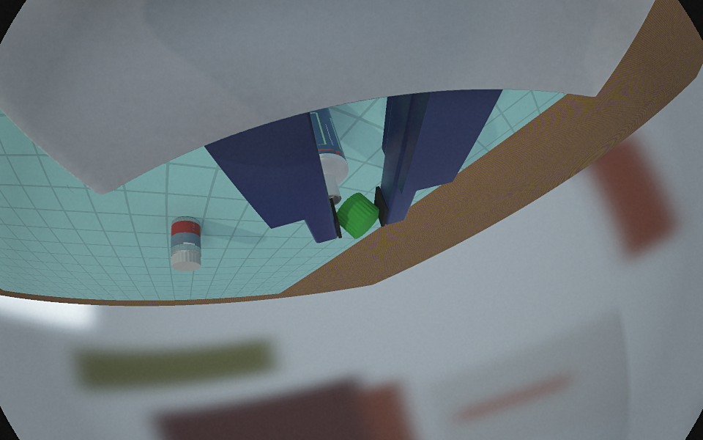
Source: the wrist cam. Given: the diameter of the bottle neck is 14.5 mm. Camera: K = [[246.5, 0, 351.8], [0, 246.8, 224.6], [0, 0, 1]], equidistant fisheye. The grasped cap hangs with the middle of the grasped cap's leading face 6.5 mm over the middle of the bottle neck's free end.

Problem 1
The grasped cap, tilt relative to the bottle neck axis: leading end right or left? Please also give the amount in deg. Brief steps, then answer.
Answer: Leading end at (348,207)
10 mm back along its center line: (362,219)
If it were straight, that would be at (353,224)
The difference has a component of 9.7 px right
At about 1.95 px/mm, that's 9.7 / 1.95 = 5.0 mm
Its back end leans asin(5.0 / 10) = 30° that way, so its leading end points left
Answer: 30° left

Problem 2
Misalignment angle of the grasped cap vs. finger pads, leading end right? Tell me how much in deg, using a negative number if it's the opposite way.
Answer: -30

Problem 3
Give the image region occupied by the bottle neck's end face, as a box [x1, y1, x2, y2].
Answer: [315, 194, 341, 208]

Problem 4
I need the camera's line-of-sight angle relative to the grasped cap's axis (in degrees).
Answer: 70

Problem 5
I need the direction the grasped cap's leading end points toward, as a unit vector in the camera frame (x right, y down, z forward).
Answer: [-0.71, -0.64, 0.28]

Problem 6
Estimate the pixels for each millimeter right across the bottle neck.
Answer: 1.9

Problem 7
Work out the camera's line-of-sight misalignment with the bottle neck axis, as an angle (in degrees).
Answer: 62

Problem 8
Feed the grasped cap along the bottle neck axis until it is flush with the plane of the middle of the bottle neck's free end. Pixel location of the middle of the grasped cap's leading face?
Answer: (345,196)

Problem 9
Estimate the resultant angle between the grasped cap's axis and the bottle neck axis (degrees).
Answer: 30
